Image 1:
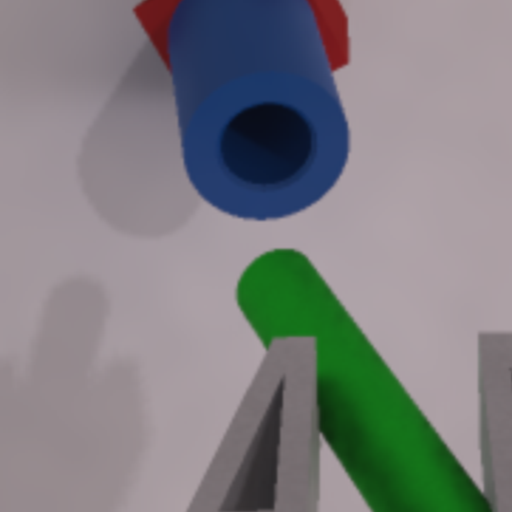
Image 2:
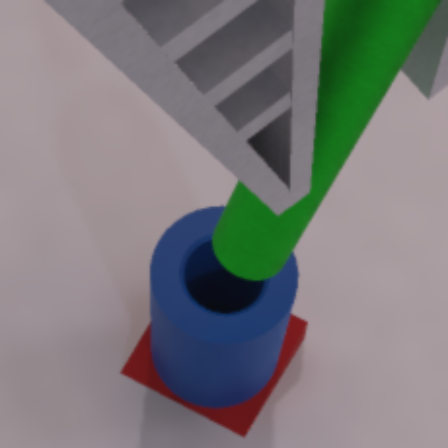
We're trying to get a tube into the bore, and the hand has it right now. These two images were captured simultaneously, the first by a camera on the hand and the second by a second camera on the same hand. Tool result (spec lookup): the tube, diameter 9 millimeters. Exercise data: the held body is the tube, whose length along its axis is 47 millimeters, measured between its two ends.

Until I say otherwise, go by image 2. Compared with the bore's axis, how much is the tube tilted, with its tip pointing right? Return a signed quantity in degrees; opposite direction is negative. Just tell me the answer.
-11
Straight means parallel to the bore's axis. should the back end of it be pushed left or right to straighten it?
left
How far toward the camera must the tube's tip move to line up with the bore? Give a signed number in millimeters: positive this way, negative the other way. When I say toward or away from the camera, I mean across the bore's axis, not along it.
-5
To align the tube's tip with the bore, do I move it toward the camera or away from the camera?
away
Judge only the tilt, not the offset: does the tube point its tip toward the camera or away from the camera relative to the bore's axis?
toward
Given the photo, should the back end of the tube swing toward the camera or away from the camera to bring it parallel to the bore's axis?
toward
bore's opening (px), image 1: [266, 146]
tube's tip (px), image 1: [275, 285]
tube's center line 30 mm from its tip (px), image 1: [393, 454]
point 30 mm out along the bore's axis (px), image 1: [299, 291]
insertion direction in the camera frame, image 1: [-0.15, -0.34, 0.93]
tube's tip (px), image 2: [250, 246]
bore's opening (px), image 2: [224, 273]
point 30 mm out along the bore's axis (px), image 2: [238, 169]
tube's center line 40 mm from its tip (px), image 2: [374, 13]
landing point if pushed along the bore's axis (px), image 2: [239, 309]
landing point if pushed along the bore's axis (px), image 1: [255, 186]
